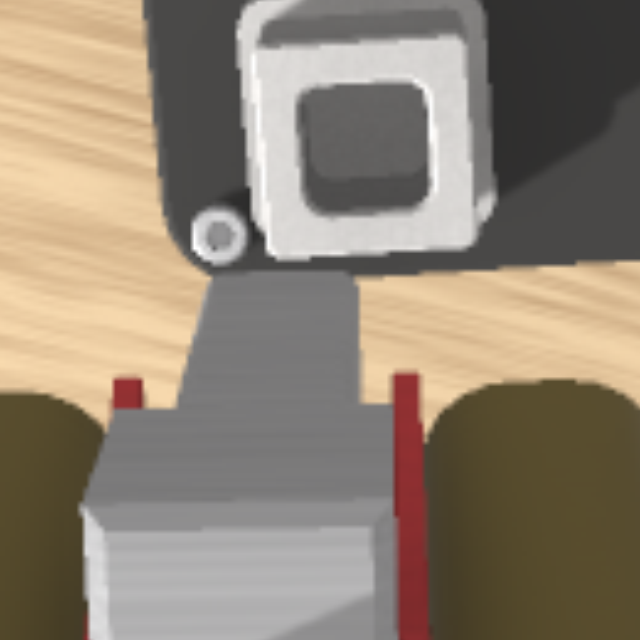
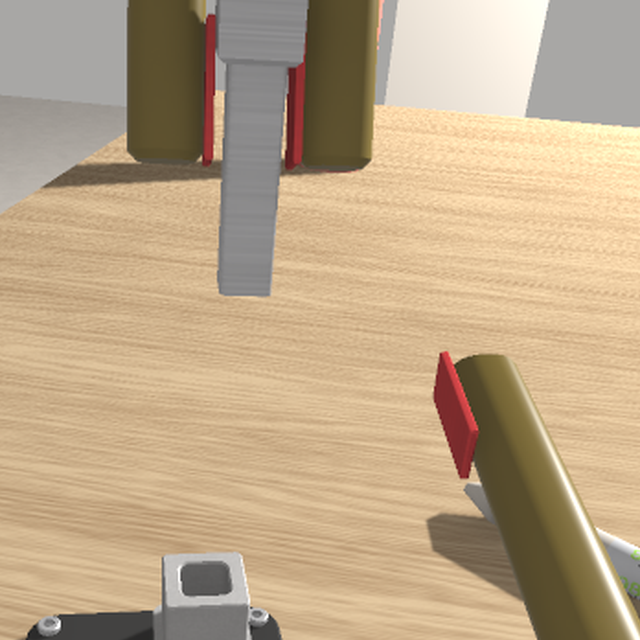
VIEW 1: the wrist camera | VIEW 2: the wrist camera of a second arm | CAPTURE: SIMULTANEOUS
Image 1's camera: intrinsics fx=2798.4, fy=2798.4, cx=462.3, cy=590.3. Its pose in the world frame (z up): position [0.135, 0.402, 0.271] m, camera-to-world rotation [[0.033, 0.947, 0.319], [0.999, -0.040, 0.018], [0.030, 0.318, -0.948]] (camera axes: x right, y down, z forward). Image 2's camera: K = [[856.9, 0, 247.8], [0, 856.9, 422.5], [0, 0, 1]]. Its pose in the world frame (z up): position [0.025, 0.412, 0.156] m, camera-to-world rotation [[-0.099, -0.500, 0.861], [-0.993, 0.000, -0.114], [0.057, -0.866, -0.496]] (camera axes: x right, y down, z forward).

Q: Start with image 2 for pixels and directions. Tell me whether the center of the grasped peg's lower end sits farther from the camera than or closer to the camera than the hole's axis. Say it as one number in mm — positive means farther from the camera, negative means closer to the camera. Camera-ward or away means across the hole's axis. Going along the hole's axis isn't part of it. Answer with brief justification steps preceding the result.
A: Tip at [243, 286], hole at [204, 578]
Gap along the axis ≈ 70.0 mm
Pushed straight in, it lands at [226, 575]
Its miss has a component of 3.3 px farther from the camera
Scale that way ≈ 2.87 px/mm
Offset = 3.3 / 2.87 = 1.1 mm
=> 1.1
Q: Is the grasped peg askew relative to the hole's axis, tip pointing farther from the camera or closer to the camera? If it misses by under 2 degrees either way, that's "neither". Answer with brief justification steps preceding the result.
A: Tip at [243, 286]
30 mm back along its center line: [253, 120]
If it were straight, that would be at [253, 120]
The difference has a component of 0.0 px farther from the camera
At about 1.12 px/mm, that's 0.0 / 1.12 = 0.0 mm
Its back end leans asin(0.0 / 30) = 0° that way
=> neither
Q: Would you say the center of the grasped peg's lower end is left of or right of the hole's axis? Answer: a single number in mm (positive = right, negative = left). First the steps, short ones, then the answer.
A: Tip at [243, 286], hole at [204, 578]
Gap along the axis ≈ 70.0 mm
Pushed straight in, it lands at [226, 575]
Its miss has a component of 21.8 px right
Scale that way ≈ 4.39 px/mm
Offset = 21.8 / 4.39 = 5.0 mm
=> 5.0
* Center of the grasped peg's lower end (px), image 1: [283, 346]
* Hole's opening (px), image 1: [366, 147]
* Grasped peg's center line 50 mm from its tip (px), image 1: [250, 600]
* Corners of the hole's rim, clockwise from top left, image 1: [298, 87], [426, 79], [433, 206], [308, 214]
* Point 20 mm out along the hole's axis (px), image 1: [365, 189]
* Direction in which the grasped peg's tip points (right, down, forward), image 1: [-0.03, -0.32, 0.95]
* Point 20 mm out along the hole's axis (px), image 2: [207, 506]
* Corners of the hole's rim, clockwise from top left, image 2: [179, 563], [226, 561], [231, 593], [182, 595]
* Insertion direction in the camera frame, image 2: [-0.06, 0.87, 0.50]
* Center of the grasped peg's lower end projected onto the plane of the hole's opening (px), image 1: [308, 157]
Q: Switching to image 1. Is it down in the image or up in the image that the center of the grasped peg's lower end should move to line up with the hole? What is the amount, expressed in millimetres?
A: Up, 0.8 mm
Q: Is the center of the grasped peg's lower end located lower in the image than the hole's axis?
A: Yes
